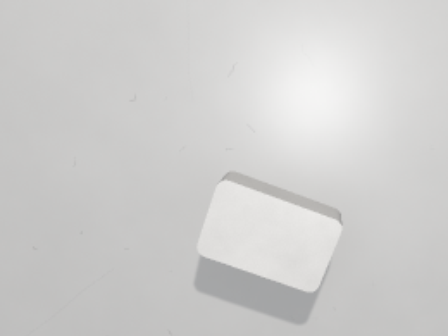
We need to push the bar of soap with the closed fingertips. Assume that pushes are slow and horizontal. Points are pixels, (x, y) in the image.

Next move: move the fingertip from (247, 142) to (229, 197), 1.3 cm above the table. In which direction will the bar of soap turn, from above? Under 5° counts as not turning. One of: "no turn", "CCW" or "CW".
CCW
